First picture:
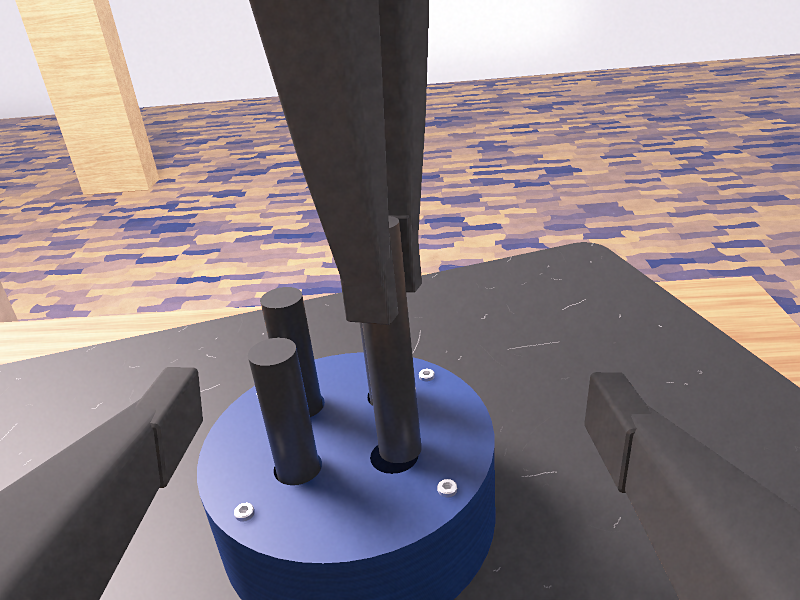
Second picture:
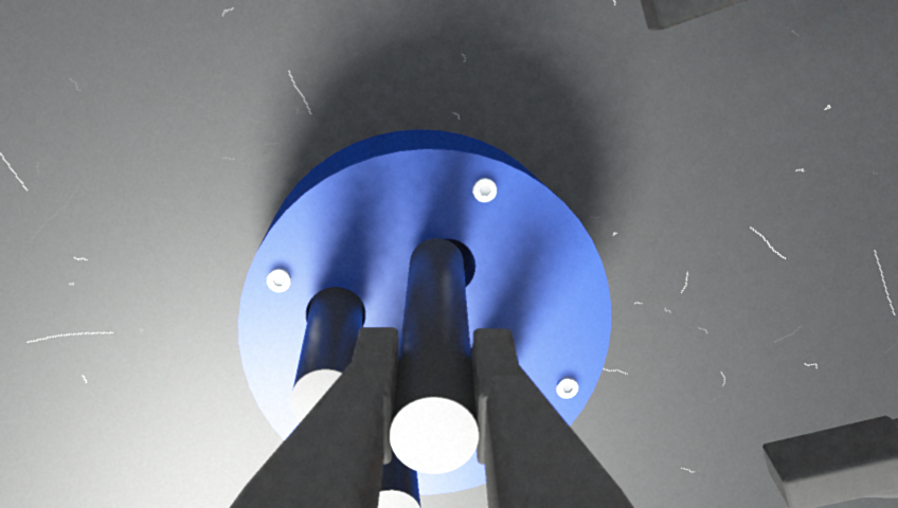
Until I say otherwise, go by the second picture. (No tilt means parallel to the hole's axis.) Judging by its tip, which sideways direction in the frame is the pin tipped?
Right

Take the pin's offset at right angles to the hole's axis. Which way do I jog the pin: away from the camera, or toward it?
away

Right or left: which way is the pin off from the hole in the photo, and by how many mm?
Left, 2.0 mm
